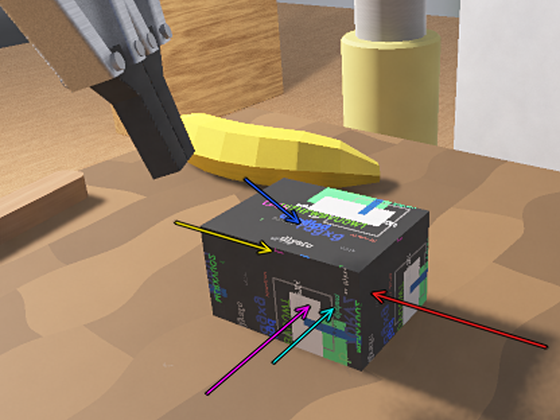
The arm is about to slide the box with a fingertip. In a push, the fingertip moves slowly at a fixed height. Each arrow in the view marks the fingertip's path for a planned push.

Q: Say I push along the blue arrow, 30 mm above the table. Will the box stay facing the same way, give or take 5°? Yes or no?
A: Yes
